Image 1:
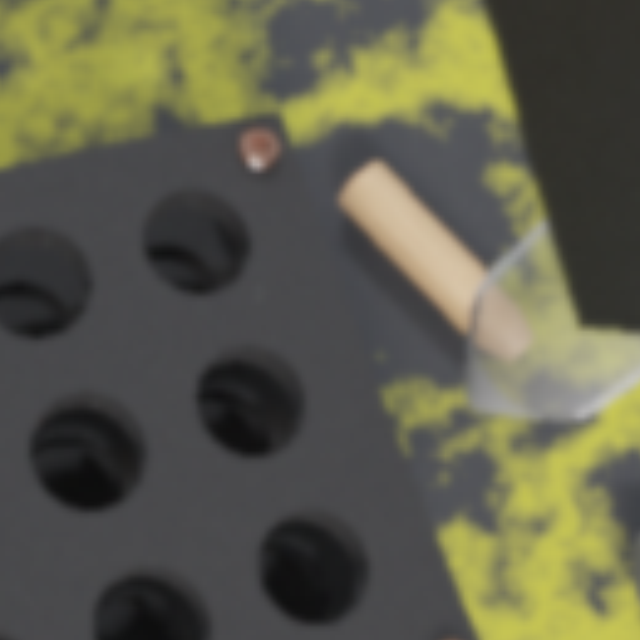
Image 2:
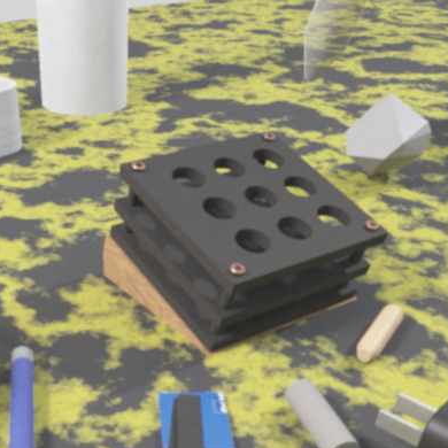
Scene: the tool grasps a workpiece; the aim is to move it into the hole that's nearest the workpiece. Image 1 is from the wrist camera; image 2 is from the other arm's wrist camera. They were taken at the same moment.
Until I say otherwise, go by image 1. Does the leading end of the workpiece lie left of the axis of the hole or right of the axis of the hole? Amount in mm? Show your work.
Tip at (483, 392), hole at (314, 567)
Gap along the axis ≈ 61.7 mm
Pushed straight in, it lands at (285, 553)
Its miss has a component of 30.3 px left
Scale that way ≈ 7.72 px/mm
Offset = 30.3 / 7.72 = 3.9 mm
Answer: left, 3.9 mm
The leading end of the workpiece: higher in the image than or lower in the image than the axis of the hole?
higher
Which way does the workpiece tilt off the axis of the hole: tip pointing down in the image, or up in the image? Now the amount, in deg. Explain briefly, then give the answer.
Tip at (483, 392)
10 mm back along its center line: (535, 348)
If it were straight, that would be at (533, 353)
The difference has a component of 4.9 px up in the image
At about 11.48 px/mm, that's 4.9 / 11.48 = 0.4 mm
Its back end leans asin(0.4 / 10) = 2° that way, so its tip points down in the image
Answer: down, 2°
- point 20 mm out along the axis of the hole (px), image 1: (365, 529)
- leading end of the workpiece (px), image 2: (309, 79)
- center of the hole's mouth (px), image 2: (252, 240)
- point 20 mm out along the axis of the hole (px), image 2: (268, 197)
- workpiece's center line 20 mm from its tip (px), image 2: (336, 13)
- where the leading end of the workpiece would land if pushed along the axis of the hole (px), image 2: (253, 234)
